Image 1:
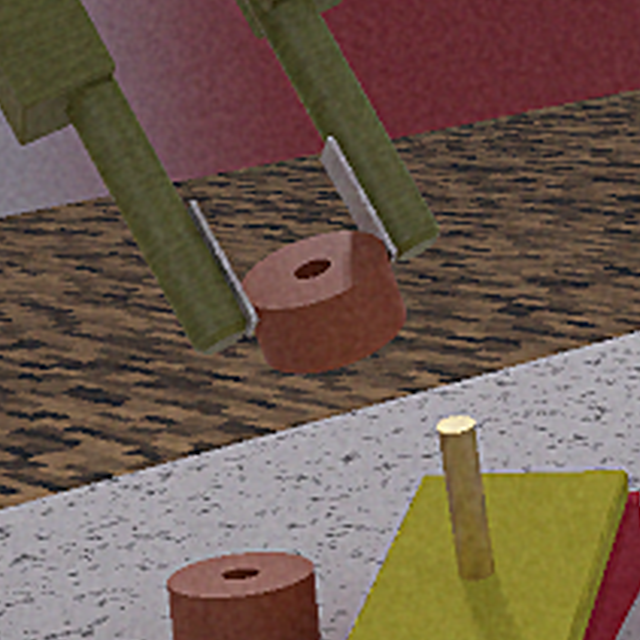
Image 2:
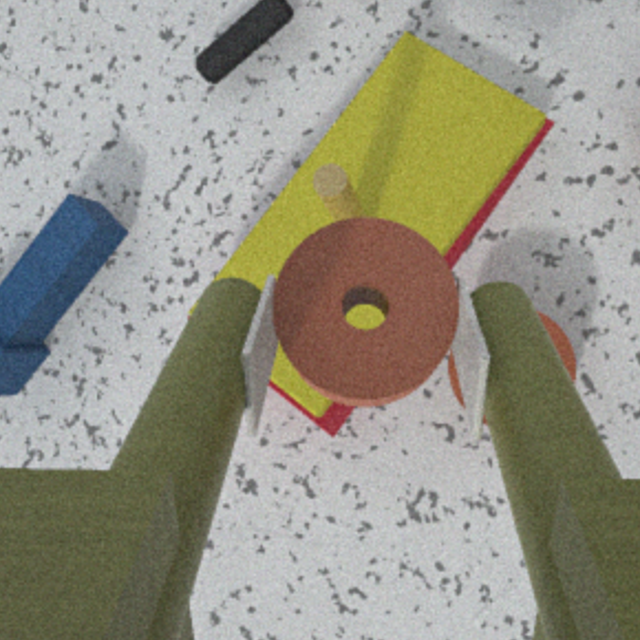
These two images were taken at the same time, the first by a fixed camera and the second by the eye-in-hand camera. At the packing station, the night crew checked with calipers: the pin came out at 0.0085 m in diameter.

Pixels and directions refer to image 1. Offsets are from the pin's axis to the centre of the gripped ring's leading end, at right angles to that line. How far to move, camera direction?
32 mm toward the camera.

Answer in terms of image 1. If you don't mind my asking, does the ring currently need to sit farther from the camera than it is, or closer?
closer

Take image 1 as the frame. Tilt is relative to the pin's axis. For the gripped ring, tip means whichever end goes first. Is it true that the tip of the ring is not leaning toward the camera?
Yes

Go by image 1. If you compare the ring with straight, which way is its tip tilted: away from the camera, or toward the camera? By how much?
Away from the camera, 4 degrees

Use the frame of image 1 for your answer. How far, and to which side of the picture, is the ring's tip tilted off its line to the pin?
9° to the right

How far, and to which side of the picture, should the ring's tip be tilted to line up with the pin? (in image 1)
9° to the left

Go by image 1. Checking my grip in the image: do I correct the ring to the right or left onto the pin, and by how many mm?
Right, 24 mm

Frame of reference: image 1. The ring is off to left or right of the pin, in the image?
Left

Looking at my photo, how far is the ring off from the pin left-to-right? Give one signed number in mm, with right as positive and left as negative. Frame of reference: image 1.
-24 mm
